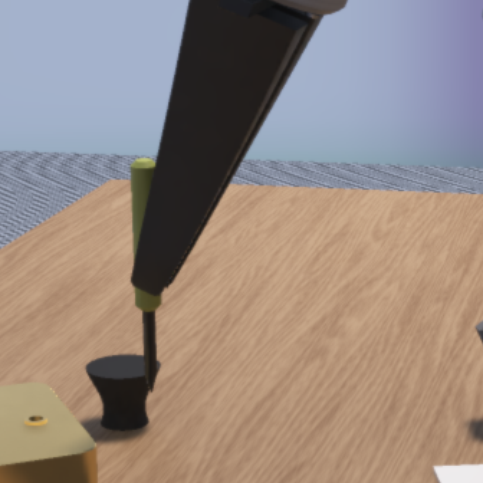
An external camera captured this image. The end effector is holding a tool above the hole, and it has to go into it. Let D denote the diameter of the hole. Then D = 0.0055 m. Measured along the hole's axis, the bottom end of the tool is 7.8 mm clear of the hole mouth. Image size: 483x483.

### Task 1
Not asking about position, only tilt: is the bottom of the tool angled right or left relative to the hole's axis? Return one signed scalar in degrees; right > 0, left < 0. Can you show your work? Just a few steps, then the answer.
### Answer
Bottom at (151, 391)
50 mm back along its center line: (147, 264)
If it were straight, that would be at (147, 263)
The difference has a component of 0.6 px left
At about 2.66 px/mm, that's 0.6 / 2.66 = 0.2 mm
Its top leans asin(0.2 / 50) = 0° that way
Answer: 0
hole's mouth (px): (35, 418)
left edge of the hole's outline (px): (28, 418)
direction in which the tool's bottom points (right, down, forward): [0.03, 0.99, 0.15]
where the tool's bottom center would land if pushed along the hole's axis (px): (152, 411)
